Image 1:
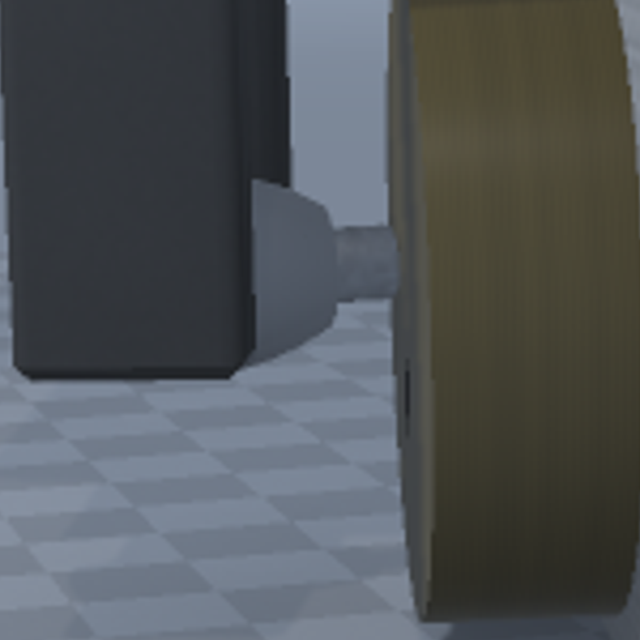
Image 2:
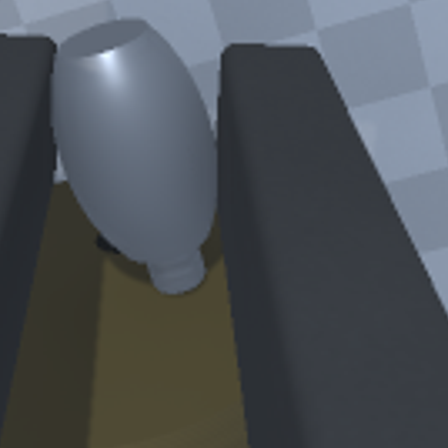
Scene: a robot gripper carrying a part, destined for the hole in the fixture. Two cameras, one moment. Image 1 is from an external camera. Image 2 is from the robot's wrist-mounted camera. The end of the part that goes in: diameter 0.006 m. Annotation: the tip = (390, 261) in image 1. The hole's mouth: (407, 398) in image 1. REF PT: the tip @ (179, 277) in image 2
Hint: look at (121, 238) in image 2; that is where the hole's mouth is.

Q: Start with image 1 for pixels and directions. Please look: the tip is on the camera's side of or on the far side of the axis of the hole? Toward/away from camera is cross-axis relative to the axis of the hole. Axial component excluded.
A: Far side
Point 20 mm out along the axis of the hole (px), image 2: (102, 87)
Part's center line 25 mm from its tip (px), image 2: (114, 75)
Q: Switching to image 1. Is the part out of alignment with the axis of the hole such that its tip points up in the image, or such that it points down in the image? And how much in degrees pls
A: Up, 2°
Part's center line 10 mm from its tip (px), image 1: (268, 269)
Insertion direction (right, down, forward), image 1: [1.00, -0.04, 0.05]
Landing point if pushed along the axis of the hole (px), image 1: (398, 261)
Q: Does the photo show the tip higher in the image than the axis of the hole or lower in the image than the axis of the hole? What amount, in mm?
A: Higher, 11 mm
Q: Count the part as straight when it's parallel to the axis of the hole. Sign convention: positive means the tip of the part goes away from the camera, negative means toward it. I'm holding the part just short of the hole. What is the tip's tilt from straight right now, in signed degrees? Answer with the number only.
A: 11
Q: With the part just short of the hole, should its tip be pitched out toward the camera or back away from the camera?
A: Out toward the camera
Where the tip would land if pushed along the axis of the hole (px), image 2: (180, 282)
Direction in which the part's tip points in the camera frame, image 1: [0.97, -0.08, 0.23]
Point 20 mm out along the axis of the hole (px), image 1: (152, 408)
